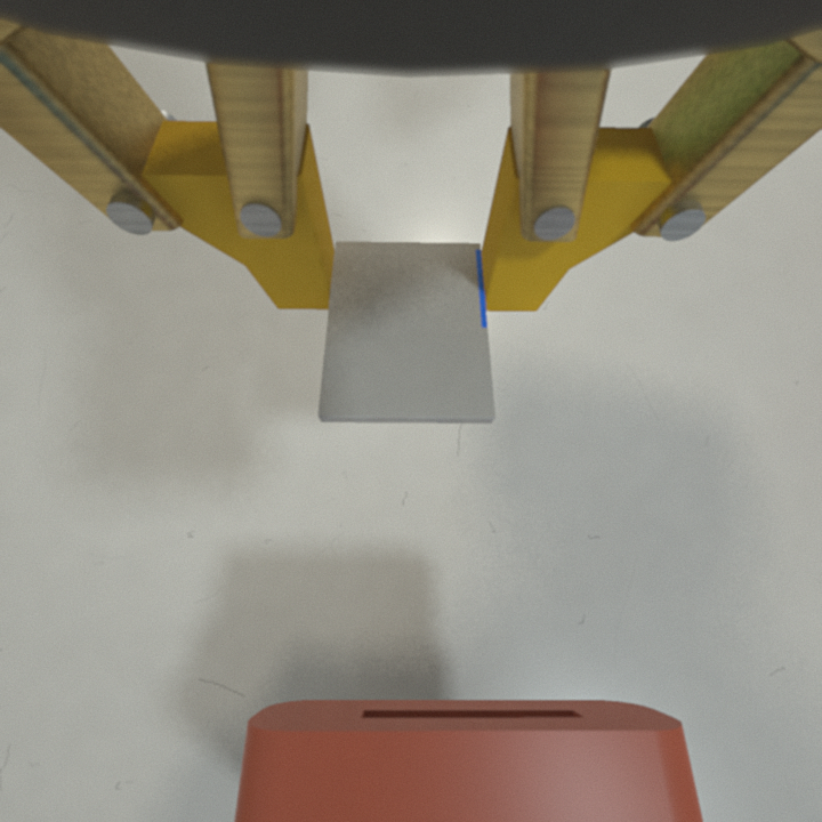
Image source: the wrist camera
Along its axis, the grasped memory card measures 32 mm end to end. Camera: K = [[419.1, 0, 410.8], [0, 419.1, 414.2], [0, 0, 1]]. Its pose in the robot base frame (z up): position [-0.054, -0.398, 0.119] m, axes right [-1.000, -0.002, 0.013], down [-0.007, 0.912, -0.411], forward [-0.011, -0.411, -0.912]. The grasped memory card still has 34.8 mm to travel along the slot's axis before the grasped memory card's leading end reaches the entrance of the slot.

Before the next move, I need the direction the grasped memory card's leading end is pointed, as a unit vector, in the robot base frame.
[0.00, 1.00, 0.00]

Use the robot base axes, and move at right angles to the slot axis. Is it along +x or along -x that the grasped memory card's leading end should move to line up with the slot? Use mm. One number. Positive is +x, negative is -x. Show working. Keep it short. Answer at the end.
Move right ≈ 7.4 mm, along [-1.00, 0.00, 0.07]
Move to the far side ≈ 8.0 mm, along [-0.07, 0.00, -1.00]
x: 7.4 × -1.0 + 8.0 × -0.07 = -8.0 mm
Answer: -8.0

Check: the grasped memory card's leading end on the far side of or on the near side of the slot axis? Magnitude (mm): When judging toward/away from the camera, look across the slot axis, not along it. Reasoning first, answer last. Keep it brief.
Leading end at (406, 420), slot at (470, 713)
Gap along the axis ≈ 34.8 mm
Pushed straight in, it lands at (404, 731)
Its miss has a component of 18.6 px to the near side
Scale that way ≈ 2.31 px/mm
Offset = 18.6 / 2.31 = 8.1 mm
Answer: 8.1 mm to the near side

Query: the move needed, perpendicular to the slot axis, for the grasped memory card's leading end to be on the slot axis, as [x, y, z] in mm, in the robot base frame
[-7.9, 0.0, -7.5]

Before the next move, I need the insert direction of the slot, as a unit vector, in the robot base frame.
[0.00, 1.00, 0.00]

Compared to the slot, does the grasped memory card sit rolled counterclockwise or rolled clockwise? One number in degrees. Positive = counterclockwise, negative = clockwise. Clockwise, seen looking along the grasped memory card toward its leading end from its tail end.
0

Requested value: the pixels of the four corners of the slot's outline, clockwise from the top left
(363, 709), (572, 709), (585, 717), (360, 717)

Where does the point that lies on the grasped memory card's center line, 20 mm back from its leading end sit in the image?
(407, 303)

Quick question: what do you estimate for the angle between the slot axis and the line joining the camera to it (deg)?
79

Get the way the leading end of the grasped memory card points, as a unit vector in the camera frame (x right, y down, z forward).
[0.00, 0.91, -0.41]
